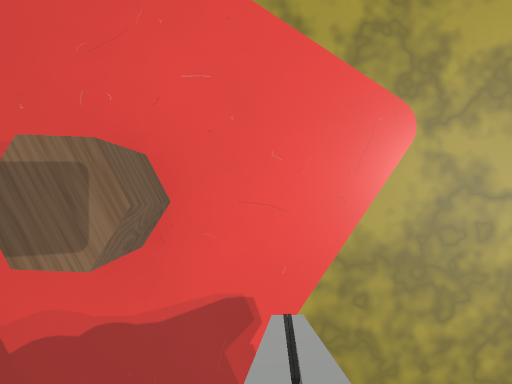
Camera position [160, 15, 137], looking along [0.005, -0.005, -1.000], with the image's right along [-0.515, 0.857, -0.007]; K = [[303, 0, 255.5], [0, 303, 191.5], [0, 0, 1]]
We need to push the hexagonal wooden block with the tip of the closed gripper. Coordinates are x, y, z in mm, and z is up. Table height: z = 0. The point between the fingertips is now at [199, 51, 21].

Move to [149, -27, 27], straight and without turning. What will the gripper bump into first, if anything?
Nothing
